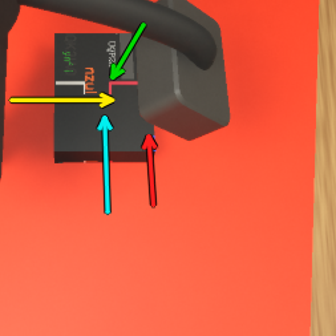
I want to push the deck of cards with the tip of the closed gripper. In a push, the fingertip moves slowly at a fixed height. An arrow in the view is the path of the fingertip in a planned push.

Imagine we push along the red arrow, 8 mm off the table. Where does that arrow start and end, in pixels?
From (153, 205) to (148, 136)

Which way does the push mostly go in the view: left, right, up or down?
up

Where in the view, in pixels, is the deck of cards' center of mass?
(102, 96)

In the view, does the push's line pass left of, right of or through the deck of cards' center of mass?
Right of it

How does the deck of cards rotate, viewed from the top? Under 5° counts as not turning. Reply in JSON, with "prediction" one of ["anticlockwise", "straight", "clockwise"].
{"prediction": "anticlockwise"}
